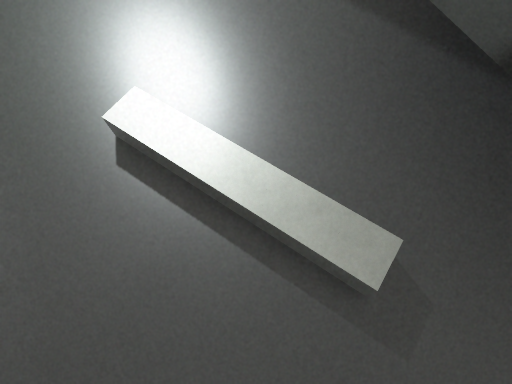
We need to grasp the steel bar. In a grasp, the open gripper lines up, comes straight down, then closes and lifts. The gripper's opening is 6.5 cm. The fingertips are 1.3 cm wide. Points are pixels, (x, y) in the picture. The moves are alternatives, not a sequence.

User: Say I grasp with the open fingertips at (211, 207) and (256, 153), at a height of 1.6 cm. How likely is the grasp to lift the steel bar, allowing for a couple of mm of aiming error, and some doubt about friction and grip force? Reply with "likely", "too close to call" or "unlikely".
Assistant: too close to call

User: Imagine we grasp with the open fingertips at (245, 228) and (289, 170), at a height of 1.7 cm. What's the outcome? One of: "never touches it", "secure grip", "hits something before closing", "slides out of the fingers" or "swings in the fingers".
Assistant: swings in the fingers

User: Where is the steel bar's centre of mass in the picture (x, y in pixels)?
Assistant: (237, 179)
